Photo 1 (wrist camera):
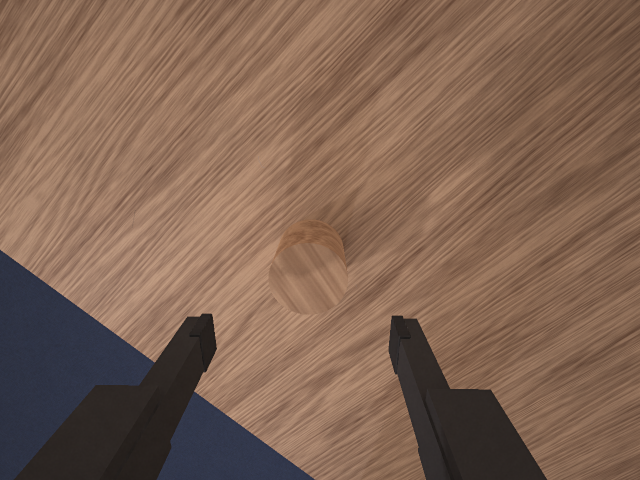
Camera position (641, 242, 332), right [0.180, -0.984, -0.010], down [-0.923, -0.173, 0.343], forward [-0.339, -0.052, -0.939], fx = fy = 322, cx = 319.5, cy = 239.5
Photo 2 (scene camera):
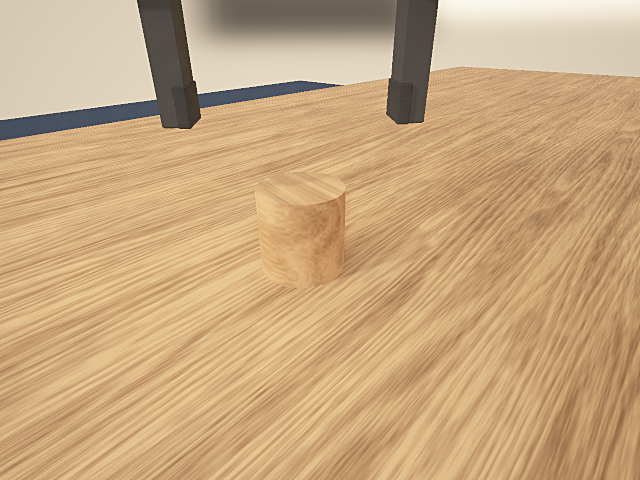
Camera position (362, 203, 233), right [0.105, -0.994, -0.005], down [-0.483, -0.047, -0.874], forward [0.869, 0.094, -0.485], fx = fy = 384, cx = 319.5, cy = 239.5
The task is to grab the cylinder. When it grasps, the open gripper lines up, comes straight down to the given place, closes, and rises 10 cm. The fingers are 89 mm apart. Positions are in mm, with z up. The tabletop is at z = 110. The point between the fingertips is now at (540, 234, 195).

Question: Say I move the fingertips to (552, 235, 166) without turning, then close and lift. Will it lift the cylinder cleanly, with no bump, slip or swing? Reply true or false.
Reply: false

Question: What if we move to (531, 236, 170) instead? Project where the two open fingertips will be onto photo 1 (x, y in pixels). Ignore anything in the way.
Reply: (223, 318) and (374, 320)

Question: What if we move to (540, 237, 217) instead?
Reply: (191, 361) and (392, 364)

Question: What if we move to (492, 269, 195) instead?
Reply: (145, 393) and (305, 395)

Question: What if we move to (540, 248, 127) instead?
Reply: (225, 270) and (351, 271)
